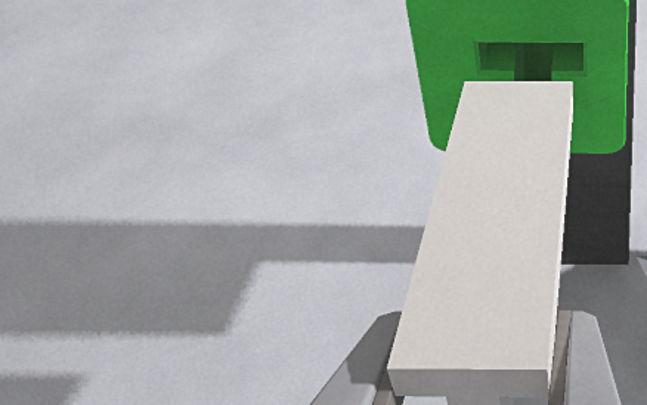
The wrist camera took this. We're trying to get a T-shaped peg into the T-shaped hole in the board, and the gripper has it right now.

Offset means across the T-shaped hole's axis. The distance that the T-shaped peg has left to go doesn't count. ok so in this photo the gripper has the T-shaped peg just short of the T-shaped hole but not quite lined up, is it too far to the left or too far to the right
too far to the left
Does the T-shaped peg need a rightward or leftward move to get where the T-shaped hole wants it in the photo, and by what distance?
Rightward, 1.2 mm
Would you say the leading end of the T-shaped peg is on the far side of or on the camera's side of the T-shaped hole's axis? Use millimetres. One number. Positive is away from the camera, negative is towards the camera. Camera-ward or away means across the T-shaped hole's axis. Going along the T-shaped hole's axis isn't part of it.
0.9
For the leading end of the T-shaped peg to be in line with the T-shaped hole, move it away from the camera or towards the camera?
Towards
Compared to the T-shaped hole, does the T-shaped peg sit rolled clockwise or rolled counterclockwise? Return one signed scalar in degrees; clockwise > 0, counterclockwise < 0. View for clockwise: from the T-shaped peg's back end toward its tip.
-1
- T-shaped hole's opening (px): (532, 84)
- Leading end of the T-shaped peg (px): (522, 120)
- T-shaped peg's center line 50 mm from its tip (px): (486, 342)
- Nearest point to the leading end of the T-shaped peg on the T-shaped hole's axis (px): (528, 118)
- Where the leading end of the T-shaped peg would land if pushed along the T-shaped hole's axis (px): (527, 87)
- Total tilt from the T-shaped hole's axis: 0°
